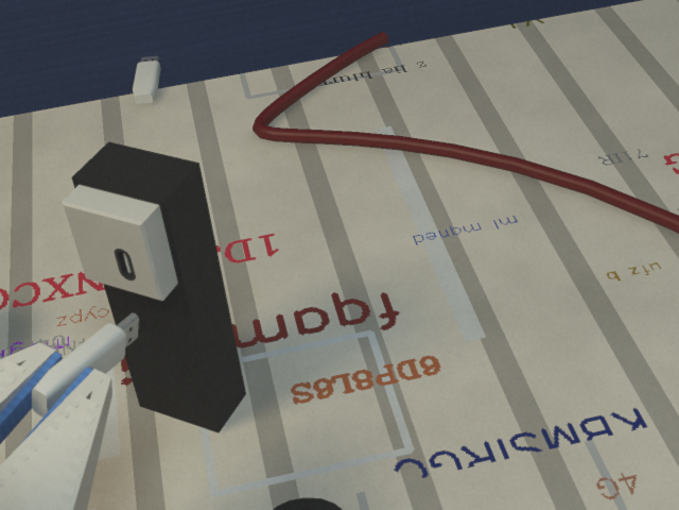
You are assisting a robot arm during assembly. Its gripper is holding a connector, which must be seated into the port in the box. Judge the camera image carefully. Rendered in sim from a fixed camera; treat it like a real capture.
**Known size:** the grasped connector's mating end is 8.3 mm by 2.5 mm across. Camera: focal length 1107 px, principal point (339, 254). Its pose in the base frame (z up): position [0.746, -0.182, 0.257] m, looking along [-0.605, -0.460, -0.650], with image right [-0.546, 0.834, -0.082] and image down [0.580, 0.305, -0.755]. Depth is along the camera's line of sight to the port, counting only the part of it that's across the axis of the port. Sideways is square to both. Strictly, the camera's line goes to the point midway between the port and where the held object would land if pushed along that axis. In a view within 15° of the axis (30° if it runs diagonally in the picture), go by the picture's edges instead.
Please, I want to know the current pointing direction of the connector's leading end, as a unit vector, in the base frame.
[-0.99, -0.05, -0.15]
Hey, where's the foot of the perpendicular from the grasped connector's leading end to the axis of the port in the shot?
(89, 304)
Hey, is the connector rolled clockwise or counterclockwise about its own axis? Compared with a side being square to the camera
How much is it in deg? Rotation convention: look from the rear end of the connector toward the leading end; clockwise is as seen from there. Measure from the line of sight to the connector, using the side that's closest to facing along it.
32° counterclockwise
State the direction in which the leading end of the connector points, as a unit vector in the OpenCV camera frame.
[0.51, -0.48, 0.72]
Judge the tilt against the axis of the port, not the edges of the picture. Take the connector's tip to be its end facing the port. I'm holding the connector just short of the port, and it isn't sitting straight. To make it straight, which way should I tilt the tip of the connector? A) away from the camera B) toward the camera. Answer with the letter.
B
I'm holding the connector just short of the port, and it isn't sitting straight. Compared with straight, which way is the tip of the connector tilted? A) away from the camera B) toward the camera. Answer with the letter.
A
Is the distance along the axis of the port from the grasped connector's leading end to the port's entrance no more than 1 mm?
No
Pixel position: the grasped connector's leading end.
(134, 325)
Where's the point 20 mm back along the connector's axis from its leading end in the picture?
(80, 369)
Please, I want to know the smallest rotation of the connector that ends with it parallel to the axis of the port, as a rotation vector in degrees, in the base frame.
[-1, 9, 4]
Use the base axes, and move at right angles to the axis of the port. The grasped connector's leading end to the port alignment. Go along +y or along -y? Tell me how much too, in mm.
13 mm -y
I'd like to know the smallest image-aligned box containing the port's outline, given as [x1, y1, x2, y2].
[117, 251, 132, 277]
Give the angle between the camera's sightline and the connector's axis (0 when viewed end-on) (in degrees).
54
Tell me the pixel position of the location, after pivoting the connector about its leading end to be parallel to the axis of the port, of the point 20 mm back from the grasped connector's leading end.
(87, 381)
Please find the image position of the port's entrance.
(125, 264)
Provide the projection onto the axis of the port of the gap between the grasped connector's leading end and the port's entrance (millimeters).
16
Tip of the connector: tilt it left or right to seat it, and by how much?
Left by 9°
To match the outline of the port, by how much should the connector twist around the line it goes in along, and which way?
Anticlockwise, 12°.
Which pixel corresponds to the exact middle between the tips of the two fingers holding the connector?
(76, 368)
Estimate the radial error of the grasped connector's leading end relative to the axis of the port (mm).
13
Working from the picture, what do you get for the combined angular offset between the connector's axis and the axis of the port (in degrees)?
10
